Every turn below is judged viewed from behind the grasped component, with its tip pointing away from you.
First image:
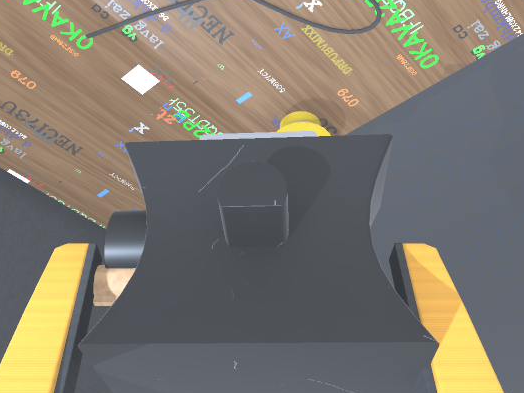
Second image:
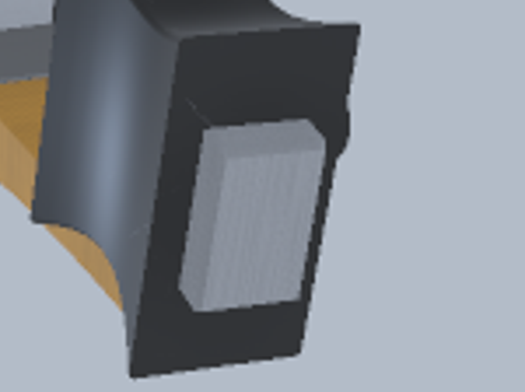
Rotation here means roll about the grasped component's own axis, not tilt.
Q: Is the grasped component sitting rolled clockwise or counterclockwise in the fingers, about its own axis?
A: Counterclockwise
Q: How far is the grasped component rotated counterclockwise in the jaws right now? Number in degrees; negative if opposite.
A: 4.2
